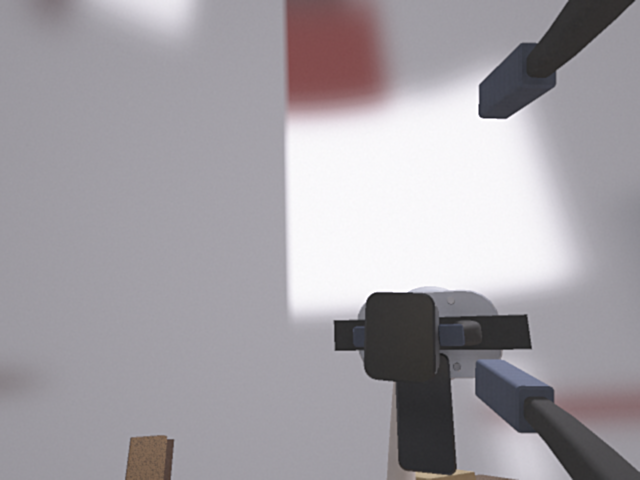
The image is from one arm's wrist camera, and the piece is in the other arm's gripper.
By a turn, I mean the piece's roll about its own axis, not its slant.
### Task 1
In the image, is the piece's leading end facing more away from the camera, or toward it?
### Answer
Toward

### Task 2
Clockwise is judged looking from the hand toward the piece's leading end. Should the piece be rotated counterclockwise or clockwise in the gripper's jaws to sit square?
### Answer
Clockwise
